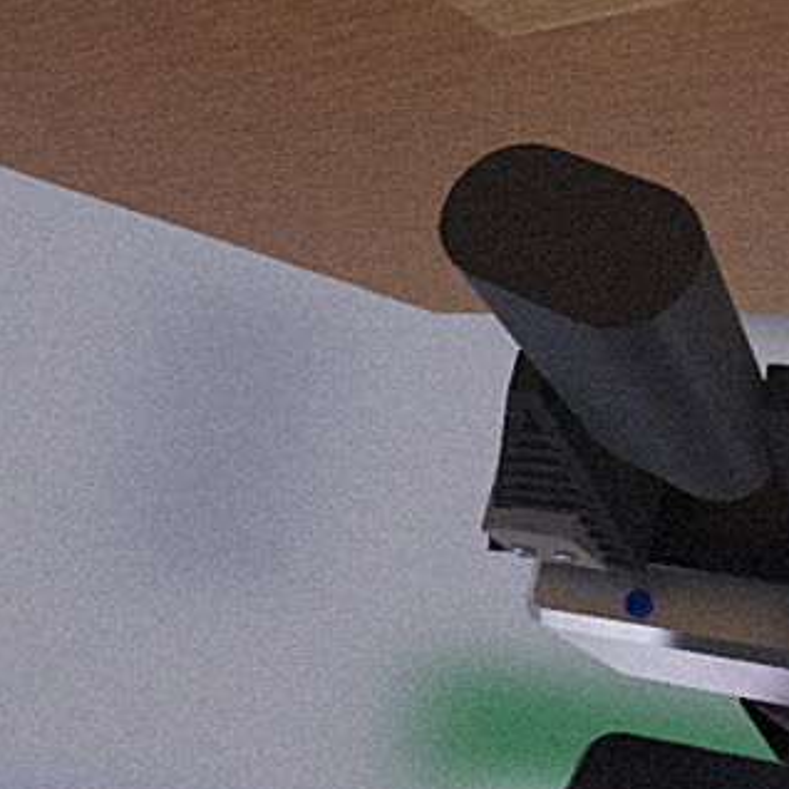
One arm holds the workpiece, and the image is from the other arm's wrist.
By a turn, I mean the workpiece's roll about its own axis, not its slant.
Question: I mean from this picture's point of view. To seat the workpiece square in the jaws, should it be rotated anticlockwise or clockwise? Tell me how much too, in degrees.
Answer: anticlockwise, 19.3°
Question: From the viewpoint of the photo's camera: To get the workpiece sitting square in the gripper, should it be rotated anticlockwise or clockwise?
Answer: anticlockwise
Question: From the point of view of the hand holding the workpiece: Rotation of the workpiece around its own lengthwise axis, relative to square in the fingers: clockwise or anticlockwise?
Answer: anticlockwise
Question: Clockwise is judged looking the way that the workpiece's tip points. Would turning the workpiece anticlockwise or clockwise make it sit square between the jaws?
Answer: clockwise
